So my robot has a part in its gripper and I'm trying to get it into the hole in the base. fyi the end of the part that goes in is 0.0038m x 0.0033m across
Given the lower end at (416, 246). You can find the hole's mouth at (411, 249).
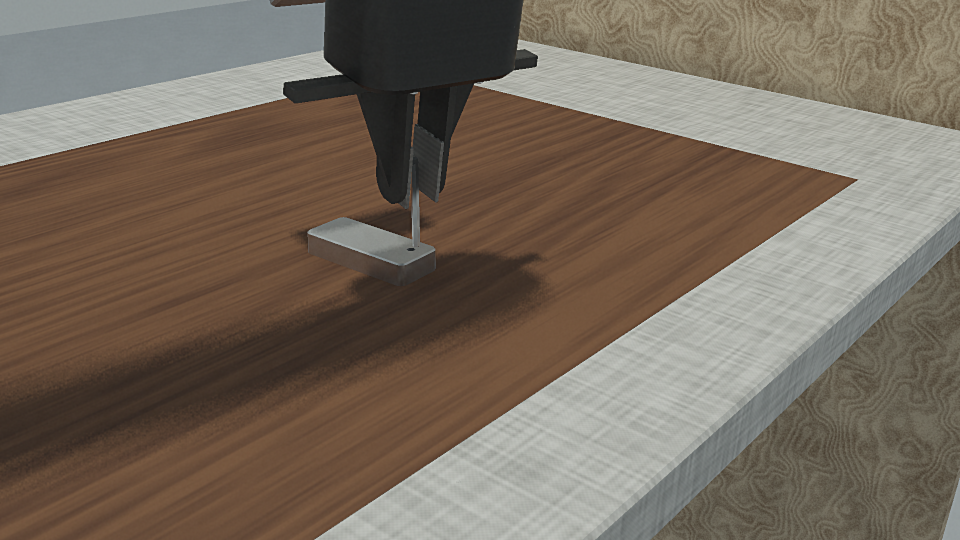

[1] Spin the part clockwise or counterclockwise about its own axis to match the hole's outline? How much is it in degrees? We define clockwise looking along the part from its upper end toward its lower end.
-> Unclear from this view: probably between 44 deg clockwise and 16 deg counterclockwise. A closer look or another angle would help.
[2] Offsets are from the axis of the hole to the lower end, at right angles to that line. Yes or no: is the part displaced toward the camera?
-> Yes
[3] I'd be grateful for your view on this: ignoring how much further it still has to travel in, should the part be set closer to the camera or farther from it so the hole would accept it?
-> farther
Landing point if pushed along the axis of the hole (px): (416, 266)
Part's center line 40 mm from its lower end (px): (414, 163)
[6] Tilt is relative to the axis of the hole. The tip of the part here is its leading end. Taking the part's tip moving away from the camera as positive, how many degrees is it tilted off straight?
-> -11°
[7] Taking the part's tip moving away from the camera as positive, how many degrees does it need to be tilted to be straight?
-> 11°
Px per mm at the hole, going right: 2.0
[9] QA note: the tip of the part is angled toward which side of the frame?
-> Right
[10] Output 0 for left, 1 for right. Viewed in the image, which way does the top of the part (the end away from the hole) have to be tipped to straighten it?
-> 1
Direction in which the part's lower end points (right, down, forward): [0.01, 0.97, 0.23]
